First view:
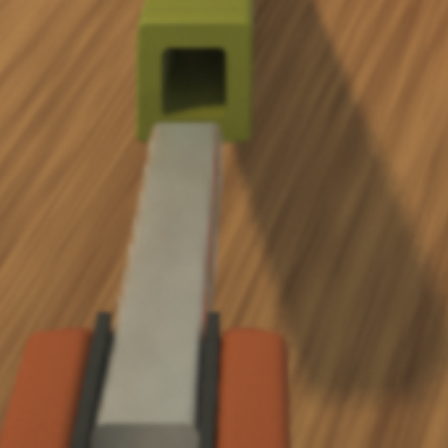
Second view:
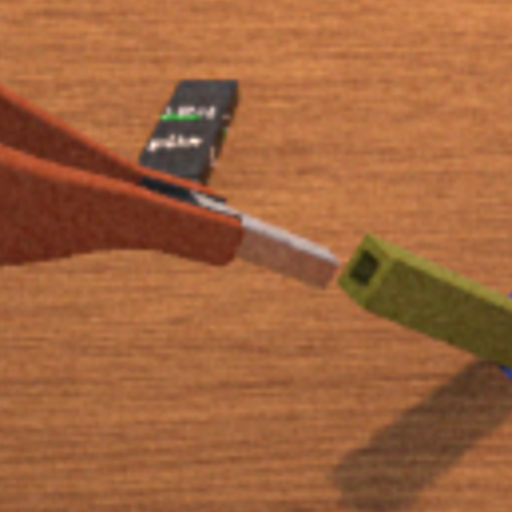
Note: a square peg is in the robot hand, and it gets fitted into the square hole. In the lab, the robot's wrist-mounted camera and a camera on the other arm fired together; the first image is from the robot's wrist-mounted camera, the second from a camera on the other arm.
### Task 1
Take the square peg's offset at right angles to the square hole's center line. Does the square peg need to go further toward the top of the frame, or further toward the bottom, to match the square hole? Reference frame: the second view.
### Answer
Further toward the top

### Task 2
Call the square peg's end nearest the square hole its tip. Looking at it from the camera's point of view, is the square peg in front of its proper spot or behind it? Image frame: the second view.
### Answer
behind

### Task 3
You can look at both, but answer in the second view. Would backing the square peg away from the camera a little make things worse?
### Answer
Yes
